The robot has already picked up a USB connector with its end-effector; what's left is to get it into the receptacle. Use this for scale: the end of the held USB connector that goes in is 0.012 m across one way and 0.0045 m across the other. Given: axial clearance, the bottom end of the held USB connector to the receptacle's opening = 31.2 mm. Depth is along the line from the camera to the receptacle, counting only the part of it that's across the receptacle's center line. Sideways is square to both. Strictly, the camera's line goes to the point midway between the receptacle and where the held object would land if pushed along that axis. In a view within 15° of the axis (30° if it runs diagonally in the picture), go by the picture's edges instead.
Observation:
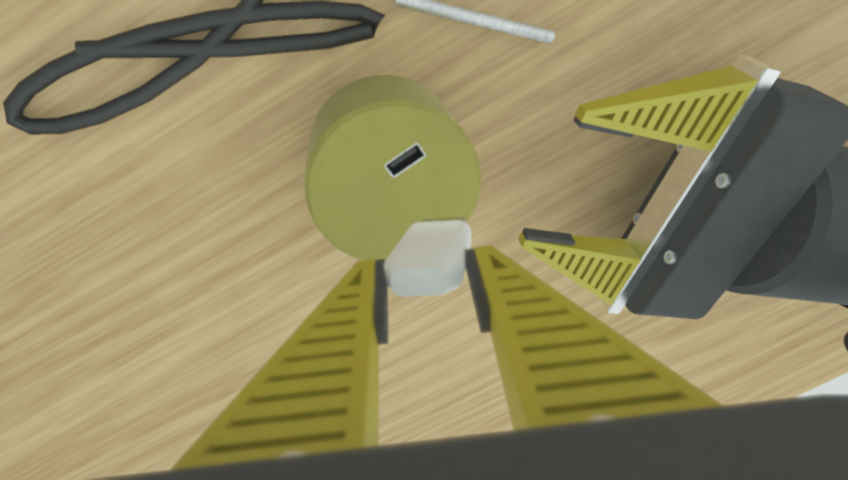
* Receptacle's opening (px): (405, 160)
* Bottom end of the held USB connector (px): (444, 225)
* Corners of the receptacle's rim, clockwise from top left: (385, 165), (416, 143), (424, 155), (393, 176)
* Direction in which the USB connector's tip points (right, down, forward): [0.15, -0.26, 0.95]
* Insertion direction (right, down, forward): [-0.16, -0.48, 0.86]
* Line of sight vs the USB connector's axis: 14.9°
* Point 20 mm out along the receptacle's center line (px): (414, 184)
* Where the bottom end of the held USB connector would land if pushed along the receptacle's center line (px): (426, 182)
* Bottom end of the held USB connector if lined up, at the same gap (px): (420, 201)

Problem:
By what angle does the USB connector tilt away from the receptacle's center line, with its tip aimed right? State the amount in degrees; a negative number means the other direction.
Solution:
11.5

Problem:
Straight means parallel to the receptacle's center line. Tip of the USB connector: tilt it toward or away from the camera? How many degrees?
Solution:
Toward, 19.5°

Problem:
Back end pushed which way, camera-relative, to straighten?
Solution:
Away from the camera.

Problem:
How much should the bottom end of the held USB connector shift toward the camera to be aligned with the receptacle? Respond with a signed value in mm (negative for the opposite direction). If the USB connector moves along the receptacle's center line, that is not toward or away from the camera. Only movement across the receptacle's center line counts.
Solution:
10

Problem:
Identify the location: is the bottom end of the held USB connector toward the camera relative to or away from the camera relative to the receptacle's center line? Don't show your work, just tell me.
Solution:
Away

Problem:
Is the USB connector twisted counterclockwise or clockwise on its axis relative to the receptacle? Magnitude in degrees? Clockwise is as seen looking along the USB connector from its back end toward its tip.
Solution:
Clockwise, 28.1°
